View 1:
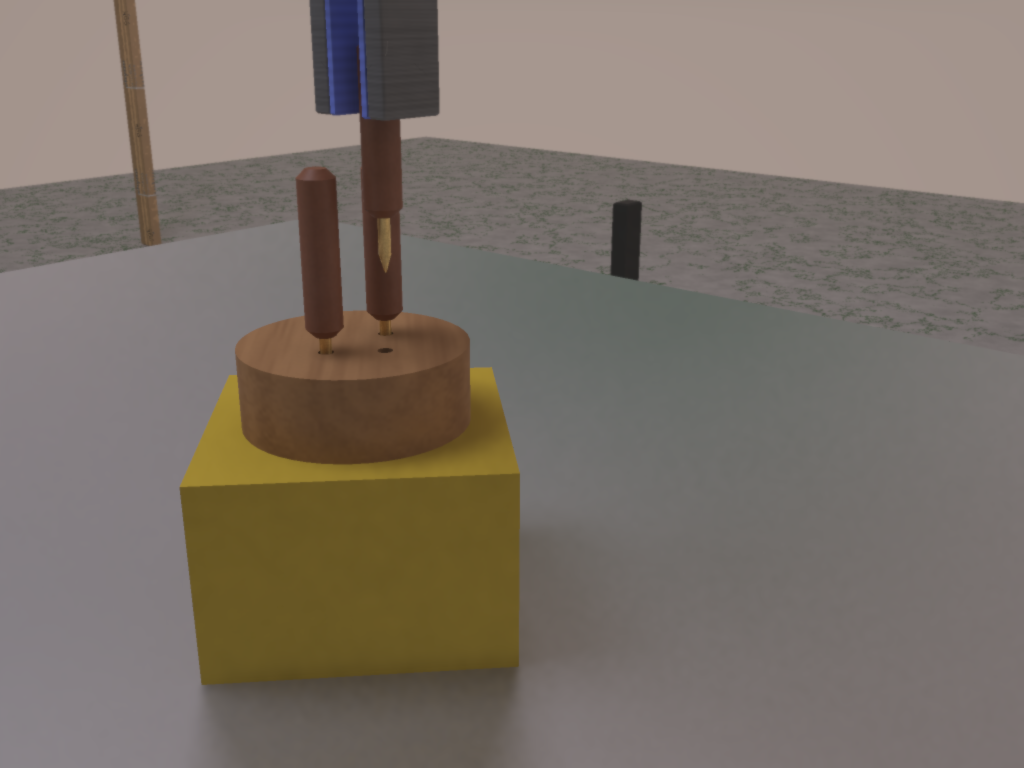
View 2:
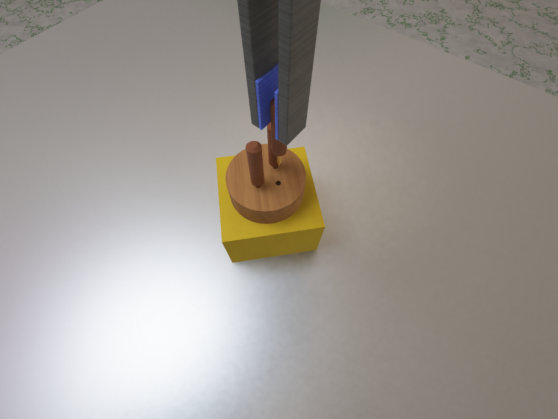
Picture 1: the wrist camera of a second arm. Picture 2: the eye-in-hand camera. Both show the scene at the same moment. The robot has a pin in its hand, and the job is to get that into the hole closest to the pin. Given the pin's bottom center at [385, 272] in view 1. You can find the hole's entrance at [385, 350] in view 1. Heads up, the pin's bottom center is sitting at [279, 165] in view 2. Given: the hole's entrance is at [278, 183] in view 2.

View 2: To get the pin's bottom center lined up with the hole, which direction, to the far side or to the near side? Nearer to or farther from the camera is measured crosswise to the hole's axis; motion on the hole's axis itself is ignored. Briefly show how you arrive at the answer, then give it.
View 2: bottom at [279, 165], hole at [278, 183]
View 1: bottom at [385, 272], hole at [385, 350]
Let g be the gap along the axis, d the offset away from view 2's camera, and s the offset to the right in view 2
s ≈ 0.6 mm
In view 2 it looks 10.6 mm out along the axis: 0.53 g + 0.85 d = 10.6
In view 1 it looks 17.4 mm out along the axis: 0.95 g + 0.3 d - 0.05 s = 17.4
Solving: g = 17.9 mm, d = 1.3 mm
Answer: near side
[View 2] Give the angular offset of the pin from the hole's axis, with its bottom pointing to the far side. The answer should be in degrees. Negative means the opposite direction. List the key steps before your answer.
If it were straight, the pin would be seen about 36° from end-on
It's seen about 36° from end-on
Its top leans 36 - 36 = 0°
Answer: 0
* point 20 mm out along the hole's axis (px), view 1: [381, 264]
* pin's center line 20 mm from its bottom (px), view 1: [382, 182]
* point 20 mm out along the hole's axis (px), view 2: [278, 165]
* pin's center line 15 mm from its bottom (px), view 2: [279, 149]
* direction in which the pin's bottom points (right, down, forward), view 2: [0.00, 0.46, 0.89]
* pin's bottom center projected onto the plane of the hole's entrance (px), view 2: [279, 181]
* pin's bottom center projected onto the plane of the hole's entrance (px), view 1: [388, 348]
